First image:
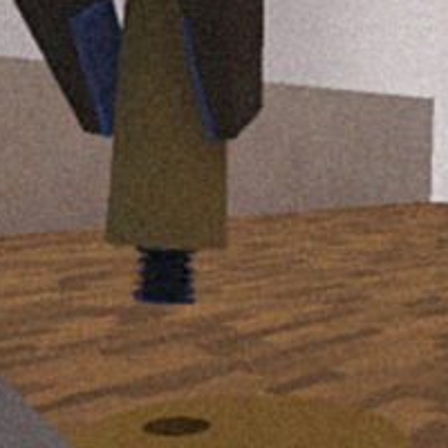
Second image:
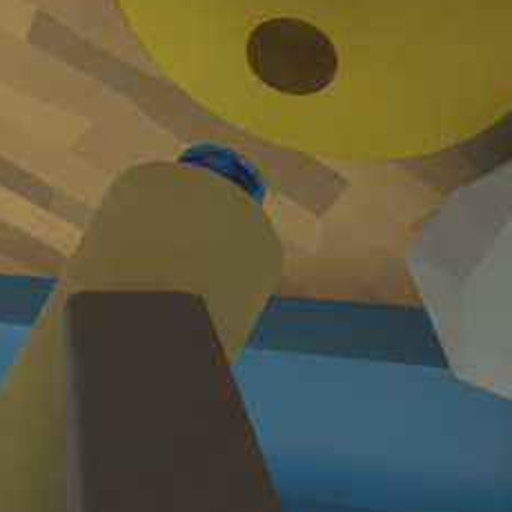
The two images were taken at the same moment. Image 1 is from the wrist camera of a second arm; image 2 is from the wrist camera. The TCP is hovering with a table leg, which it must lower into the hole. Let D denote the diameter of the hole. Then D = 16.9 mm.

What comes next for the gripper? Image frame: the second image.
Swing the table leg's back end 5° to the right, pivoting on its tip. Move the table leg 4.9 mm to the right and 5.4 mm toward the viewer. Then push it straight in.
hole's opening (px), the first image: (176, 426)
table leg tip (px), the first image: (164, 302)
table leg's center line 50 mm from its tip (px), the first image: (172, 96)
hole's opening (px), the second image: (291, 57)
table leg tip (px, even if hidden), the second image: (220, 181)
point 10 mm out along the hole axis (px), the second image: (281, 91)
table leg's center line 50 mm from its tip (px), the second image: (93, 417)
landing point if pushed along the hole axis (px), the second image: (258, 70)
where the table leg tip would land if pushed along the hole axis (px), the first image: (167, 418)
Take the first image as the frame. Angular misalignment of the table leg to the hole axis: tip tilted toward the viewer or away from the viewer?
toward
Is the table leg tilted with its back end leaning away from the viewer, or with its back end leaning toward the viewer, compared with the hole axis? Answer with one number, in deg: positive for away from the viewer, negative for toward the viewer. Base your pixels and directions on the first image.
4
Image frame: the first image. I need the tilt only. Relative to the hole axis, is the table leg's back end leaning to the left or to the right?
right
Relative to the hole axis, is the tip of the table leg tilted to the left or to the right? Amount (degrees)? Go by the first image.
left, 4°
